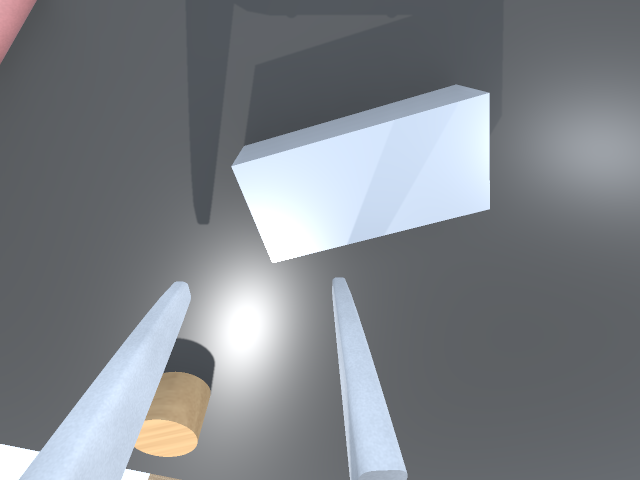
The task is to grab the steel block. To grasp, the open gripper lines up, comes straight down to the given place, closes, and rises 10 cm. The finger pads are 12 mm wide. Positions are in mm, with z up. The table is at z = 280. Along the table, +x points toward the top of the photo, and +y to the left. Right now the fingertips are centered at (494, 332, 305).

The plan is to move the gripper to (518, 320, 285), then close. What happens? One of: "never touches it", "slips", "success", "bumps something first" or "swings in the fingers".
bumps something first

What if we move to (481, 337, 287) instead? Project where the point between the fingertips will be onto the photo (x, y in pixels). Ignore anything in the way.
(258, 286)
